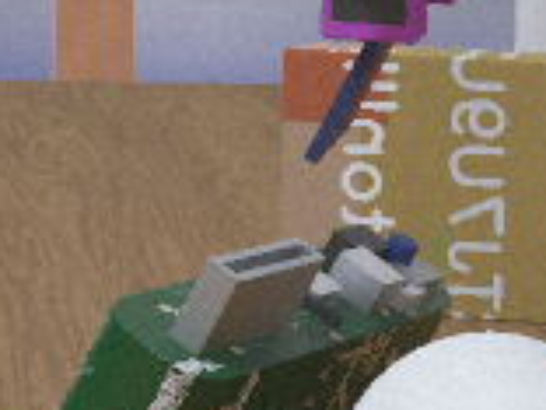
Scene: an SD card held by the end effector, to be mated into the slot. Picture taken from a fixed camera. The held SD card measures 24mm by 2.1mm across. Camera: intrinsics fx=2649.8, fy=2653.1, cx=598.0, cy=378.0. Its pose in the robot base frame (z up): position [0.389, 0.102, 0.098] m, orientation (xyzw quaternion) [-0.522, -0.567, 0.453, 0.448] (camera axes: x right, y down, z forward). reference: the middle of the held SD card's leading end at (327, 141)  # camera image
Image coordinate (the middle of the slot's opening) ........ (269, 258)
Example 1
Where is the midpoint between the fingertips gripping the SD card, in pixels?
(395, 16)
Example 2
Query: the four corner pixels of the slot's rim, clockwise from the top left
(221, 263), (300, 244), (314, 253), (235, 273)
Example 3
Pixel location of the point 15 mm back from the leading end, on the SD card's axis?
(372, 57)
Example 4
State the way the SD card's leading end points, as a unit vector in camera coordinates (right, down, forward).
[-0.48, 0.81, 0.34]
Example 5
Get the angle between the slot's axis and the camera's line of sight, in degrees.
69 degrees
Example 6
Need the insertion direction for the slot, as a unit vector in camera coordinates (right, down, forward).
[-0.49, 0.80, 0.34]
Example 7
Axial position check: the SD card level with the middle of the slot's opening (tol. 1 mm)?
no
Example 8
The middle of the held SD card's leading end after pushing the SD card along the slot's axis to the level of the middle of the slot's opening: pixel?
(269, 249)
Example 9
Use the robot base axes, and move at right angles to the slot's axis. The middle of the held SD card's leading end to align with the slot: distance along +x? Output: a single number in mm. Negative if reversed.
3.2
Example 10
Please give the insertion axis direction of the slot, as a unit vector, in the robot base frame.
[-0.16, -0.47, -0.87]
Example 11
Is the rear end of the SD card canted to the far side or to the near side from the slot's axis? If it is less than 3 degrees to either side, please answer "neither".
neither
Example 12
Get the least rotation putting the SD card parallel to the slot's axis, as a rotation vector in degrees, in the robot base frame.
[0, 0, 0]
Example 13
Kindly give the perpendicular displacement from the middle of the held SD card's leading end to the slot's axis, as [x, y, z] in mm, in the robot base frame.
[3.2, 0.6, -0.9]
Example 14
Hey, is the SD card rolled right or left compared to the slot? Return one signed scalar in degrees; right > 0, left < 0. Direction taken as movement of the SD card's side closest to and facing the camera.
17
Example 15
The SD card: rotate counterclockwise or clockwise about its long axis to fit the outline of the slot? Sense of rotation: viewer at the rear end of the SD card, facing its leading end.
clockwise
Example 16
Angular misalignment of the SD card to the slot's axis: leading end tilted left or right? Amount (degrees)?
0 degrees
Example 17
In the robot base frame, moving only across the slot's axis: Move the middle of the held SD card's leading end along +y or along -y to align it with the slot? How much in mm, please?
+y, 0.6 mm
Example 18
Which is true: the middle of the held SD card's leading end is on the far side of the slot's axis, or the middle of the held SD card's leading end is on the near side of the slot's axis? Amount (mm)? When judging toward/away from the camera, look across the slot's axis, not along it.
far side, 3.4 mm
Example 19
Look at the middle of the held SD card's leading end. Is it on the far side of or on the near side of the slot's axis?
far side
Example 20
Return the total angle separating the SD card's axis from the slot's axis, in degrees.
0 degrees
